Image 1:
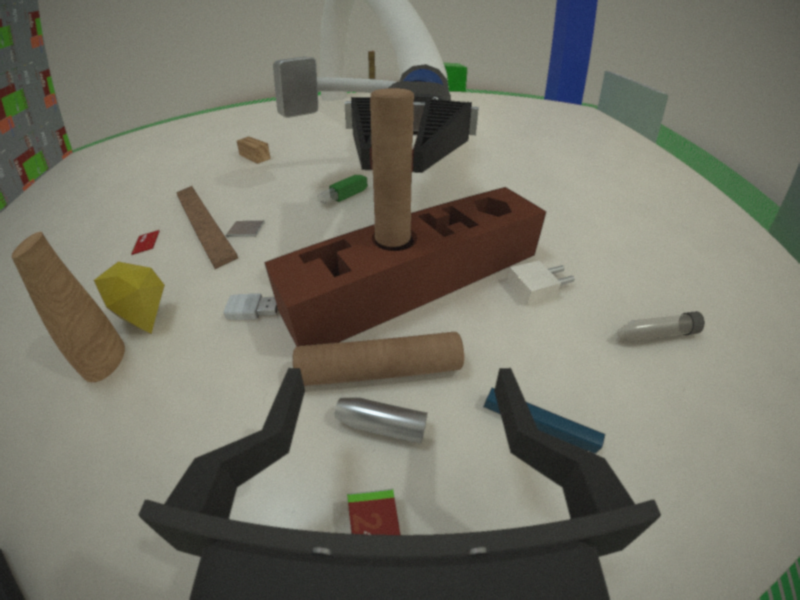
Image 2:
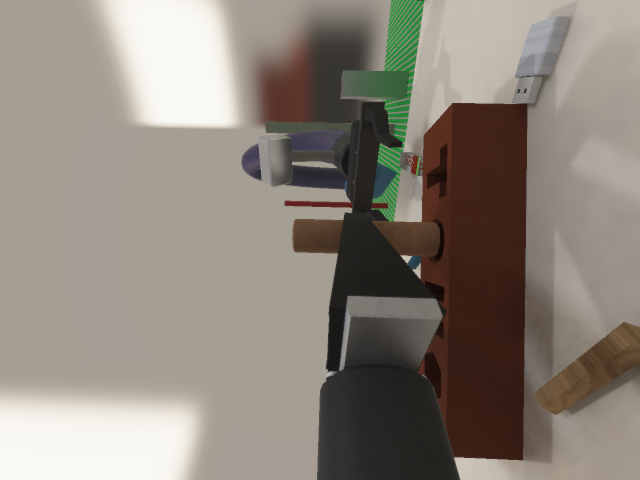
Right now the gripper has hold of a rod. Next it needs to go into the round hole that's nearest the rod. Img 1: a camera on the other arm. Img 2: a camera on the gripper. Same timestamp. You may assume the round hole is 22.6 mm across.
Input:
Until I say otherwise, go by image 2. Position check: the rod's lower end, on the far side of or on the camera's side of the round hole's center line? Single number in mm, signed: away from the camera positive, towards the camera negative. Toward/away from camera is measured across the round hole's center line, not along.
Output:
-0.2
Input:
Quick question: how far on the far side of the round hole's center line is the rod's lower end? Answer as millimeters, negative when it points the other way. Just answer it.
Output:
-0.2
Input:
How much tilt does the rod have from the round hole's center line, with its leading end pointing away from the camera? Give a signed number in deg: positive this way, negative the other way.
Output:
0.0
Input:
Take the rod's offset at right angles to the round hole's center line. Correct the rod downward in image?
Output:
Yes
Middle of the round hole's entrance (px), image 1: (394, 237)
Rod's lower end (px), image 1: (392, 237)
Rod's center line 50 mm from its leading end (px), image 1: (392, 156)
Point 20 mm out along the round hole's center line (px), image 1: (394, 207)
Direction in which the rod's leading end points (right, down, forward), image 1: [-0.01, 0.72, 0.70]
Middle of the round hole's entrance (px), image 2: (434, 241)
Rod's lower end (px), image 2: (434, 239)
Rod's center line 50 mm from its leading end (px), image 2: (350, 237)
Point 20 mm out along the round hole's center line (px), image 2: (401, 240)
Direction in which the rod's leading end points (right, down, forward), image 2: [1.00, 0.03, -0.02]
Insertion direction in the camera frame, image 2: [1.00, 0.03, -0.02]
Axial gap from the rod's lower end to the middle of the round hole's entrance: 0.2 mm
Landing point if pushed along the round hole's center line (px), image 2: (434, 239)
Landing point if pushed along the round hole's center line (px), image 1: (392, 238)
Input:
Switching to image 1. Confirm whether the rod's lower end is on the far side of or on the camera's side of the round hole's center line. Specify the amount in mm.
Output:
Camera's side, 0.3 mm
